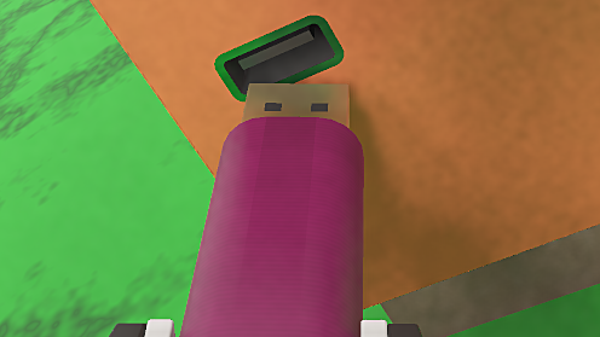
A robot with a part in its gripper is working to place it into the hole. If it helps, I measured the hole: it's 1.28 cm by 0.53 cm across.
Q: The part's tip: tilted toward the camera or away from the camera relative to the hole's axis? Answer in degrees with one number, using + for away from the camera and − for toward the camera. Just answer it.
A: 3
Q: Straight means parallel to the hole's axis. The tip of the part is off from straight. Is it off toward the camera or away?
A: away
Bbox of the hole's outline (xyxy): [221, 21, 336, 96]
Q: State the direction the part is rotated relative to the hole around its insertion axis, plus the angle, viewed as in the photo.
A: clockwise, 26°
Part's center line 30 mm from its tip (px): (280, 260)
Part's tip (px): (299, 99)
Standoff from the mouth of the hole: 1.7 mm
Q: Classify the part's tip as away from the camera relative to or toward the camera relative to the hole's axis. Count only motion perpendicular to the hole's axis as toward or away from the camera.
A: Away
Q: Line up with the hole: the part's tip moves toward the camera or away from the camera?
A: Toward
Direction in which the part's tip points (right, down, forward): [0.03, -0.47, 0.88]
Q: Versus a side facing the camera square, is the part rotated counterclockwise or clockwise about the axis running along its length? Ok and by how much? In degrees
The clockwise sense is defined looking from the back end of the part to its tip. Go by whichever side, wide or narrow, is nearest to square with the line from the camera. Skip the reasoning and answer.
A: Counterclockwise, 7 deg
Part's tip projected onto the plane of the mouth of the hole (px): (300, 91)
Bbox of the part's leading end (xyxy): [248, 82, 349, 115]
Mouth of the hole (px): (279, 59)
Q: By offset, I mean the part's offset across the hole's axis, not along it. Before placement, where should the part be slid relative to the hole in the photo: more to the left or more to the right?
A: It should be slid more to the left.
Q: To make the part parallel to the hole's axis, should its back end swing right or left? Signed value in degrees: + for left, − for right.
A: -1
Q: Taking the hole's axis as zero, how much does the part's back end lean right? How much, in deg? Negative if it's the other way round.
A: -1
